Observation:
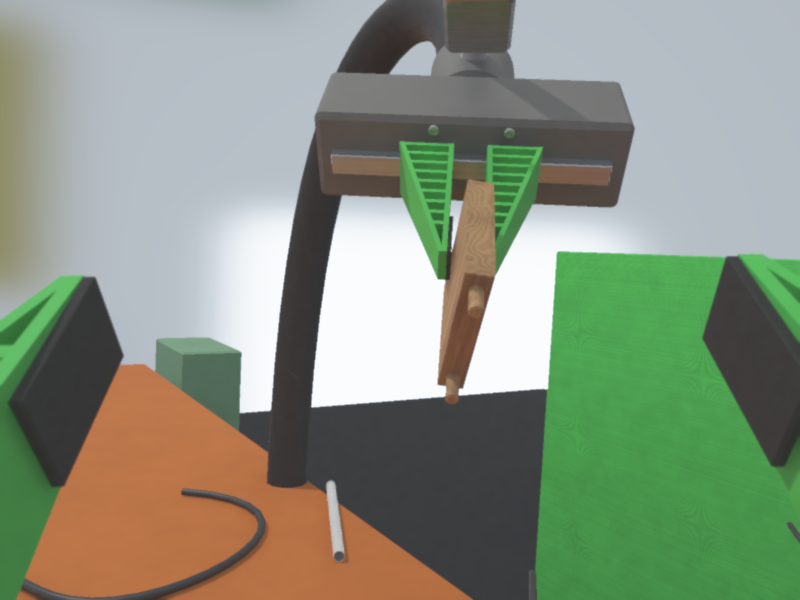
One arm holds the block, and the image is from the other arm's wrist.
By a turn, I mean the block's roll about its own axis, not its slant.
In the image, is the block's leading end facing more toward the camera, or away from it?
Toward
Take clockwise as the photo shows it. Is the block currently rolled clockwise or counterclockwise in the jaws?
Clockwise
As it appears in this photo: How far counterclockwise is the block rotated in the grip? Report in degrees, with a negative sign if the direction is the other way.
-7.7
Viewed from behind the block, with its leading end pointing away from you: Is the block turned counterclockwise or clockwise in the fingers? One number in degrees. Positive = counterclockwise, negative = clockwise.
7.7
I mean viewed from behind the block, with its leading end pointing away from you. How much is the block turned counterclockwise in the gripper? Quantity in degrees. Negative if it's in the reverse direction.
7.7
